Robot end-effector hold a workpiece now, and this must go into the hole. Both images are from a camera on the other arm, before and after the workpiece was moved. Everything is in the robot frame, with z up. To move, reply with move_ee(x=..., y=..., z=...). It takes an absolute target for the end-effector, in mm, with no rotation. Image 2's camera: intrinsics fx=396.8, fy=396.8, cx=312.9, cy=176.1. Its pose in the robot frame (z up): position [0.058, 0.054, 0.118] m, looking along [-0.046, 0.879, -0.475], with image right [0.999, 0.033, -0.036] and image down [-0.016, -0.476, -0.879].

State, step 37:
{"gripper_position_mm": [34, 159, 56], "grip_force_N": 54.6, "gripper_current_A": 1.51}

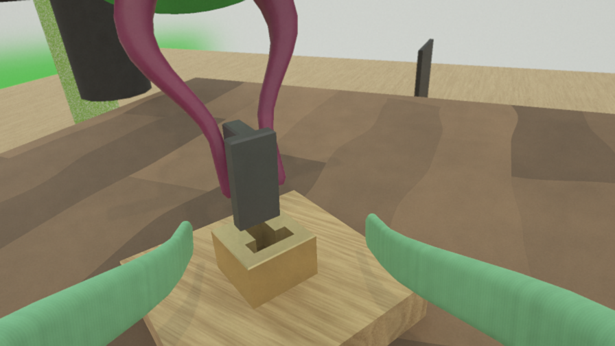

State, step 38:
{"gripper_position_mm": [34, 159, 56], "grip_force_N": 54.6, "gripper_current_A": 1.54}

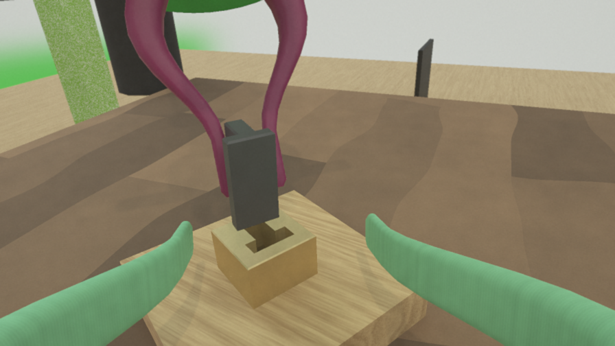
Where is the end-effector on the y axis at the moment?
159 mm

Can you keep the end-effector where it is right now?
move_ee(x=34, y=159, z=56)

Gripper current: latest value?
1.54 A
